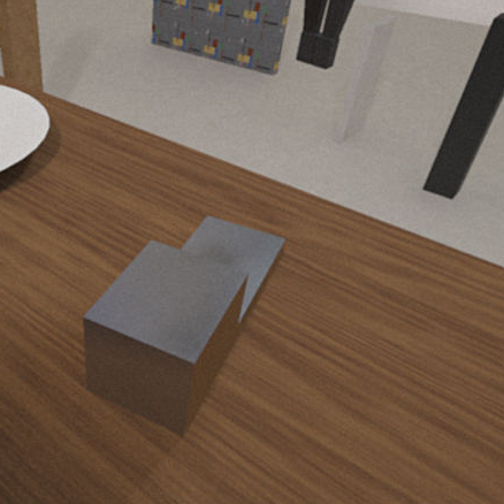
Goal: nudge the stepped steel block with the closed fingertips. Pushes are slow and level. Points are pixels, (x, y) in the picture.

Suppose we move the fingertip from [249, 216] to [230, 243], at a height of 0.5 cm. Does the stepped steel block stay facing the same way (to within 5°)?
Yes.
